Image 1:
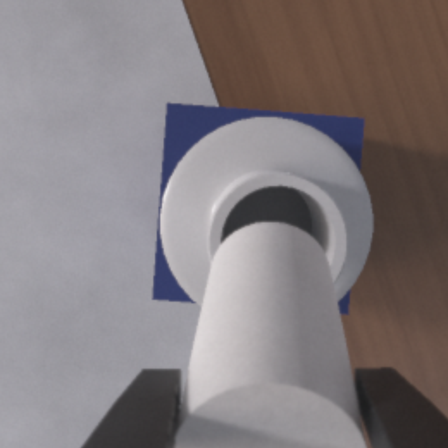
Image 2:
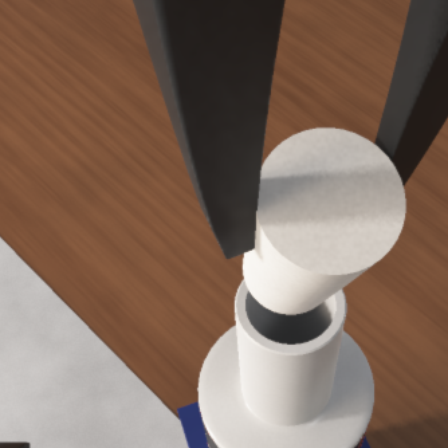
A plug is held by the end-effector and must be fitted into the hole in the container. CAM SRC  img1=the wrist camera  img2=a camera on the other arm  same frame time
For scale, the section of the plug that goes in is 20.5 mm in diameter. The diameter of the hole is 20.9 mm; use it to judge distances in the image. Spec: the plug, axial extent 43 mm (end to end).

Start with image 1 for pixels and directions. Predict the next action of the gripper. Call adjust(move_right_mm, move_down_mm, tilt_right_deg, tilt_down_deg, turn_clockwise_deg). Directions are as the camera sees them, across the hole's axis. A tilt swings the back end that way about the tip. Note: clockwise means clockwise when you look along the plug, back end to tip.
adjust(2.4, -3.2, 3, -21, 0)
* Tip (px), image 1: (270, 276)
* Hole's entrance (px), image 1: (277, 242)
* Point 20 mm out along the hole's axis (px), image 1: (285, 254)
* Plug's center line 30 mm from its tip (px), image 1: (269, 391)
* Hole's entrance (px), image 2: (290, 304)
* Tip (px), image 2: (289, 268)
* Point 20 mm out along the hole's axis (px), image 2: (293, 255)
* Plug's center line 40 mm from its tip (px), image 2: (326, 207)
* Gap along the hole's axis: 21.1 mm
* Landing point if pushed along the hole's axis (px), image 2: (287, 319)
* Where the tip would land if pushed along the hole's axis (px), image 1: (264, 260)
